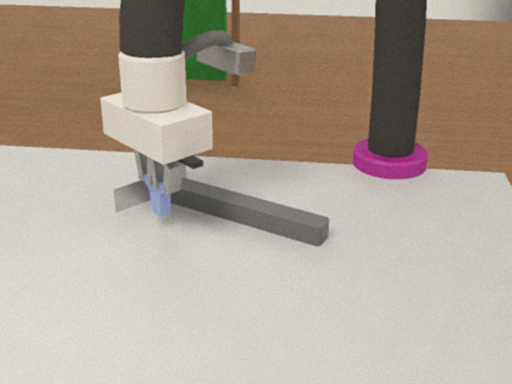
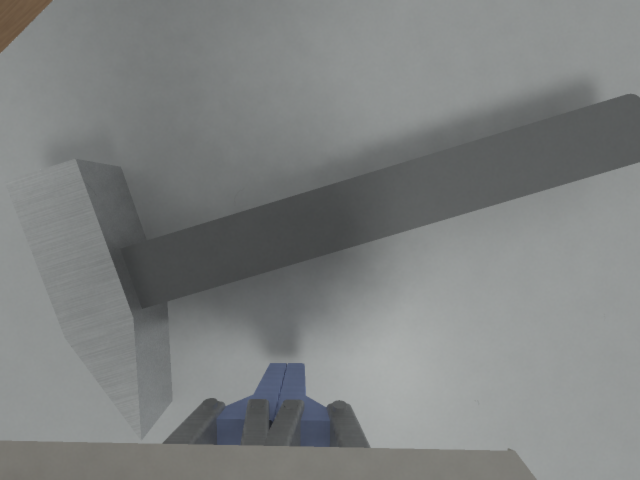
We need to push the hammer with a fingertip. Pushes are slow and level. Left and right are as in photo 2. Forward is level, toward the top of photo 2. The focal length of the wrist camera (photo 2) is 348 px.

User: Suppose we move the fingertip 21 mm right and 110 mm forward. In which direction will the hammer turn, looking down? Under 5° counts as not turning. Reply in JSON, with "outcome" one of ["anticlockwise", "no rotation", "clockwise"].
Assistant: {"outcome": "anticlockwise"}

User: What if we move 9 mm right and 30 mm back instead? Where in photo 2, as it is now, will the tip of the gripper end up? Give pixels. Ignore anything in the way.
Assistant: (309, 446)

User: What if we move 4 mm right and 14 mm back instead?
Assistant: (296, 410)
